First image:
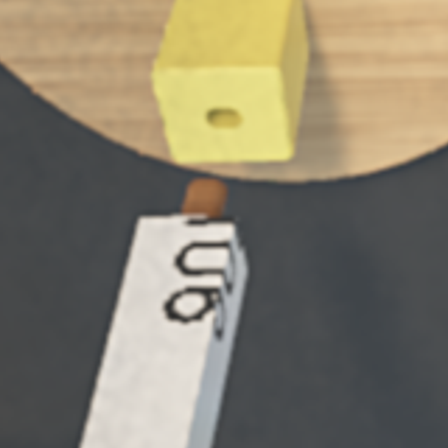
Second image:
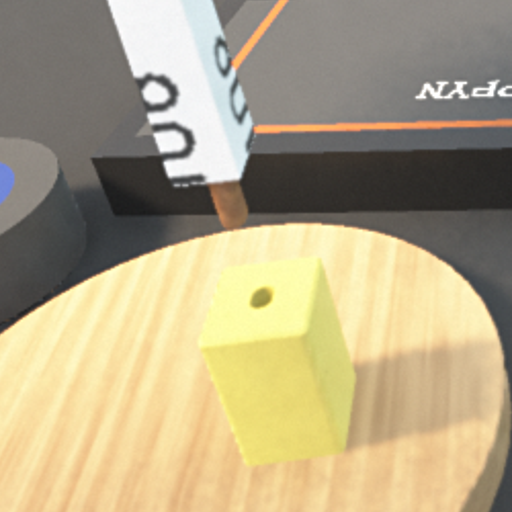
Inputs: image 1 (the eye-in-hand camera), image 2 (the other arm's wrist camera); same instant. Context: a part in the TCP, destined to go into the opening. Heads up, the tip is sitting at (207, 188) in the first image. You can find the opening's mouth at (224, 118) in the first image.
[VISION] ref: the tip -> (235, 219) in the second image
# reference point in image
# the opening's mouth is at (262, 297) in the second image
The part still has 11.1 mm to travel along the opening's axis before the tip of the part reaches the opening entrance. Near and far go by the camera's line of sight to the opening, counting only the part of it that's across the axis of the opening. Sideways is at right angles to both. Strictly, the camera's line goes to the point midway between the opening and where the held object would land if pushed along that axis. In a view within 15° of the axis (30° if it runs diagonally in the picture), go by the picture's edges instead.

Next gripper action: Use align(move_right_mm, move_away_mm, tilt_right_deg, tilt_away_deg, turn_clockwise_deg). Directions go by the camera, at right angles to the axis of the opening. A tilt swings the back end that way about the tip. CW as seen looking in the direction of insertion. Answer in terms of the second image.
align(0.0, 0.0, 0, 0, 0)
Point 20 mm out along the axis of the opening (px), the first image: (193, 252)
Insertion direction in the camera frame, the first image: [0.01, -0.72, 0.69]
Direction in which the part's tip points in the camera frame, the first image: [0.01, -0.72, 0.69]
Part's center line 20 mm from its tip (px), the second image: (180, 55)
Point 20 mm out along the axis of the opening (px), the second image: (212, 150)
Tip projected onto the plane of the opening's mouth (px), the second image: (262, 297)
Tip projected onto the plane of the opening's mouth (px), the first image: (224, 118)

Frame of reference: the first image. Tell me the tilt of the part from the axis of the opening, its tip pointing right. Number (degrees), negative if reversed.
0.0
